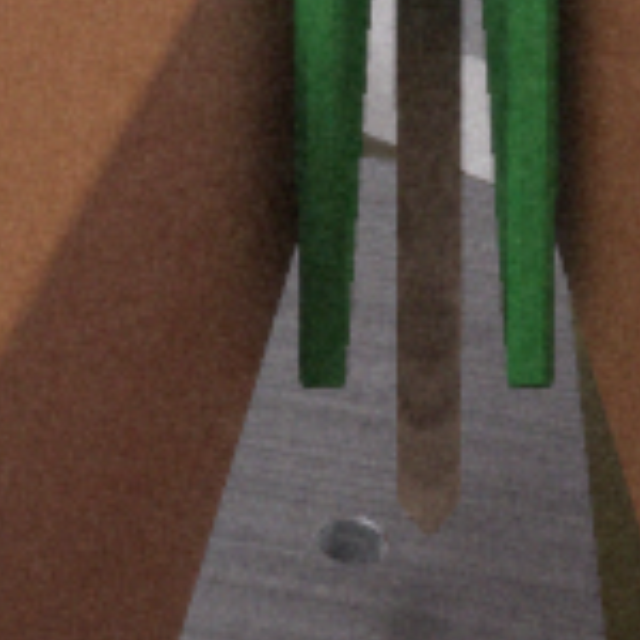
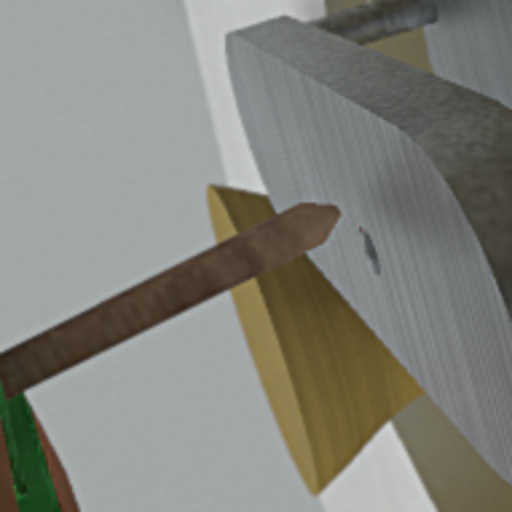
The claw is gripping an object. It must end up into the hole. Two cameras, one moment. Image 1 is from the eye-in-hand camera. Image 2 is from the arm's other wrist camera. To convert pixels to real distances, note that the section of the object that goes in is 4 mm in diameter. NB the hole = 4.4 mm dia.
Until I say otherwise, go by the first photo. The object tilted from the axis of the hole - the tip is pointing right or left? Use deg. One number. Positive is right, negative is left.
8
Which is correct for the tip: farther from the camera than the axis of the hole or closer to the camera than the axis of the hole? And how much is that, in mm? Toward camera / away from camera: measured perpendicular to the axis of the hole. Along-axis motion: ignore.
0 mm
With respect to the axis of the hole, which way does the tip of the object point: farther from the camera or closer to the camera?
Farther
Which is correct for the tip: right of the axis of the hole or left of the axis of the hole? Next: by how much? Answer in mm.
5 mm right
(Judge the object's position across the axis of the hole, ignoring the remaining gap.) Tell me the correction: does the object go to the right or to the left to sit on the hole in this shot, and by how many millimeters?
To the left, 5 millimeters
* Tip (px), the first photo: (429, 529)
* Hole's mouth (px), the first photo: (352, 539)
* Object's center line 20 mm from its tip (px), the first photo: (429, 231)
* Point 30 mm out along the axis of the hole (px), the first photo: (426, 74)
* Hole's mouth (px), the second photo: (370, 251)
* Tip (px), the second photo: (338, 210)
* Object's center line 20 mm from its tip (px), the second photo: (132, 312)
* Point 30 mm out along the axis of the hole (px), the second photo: (44, 344)
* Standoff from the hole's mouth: 2 mm
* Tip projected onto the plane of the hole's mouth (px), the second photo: (358, 204)
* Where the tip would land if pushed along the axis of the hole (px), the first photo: (424, 556)
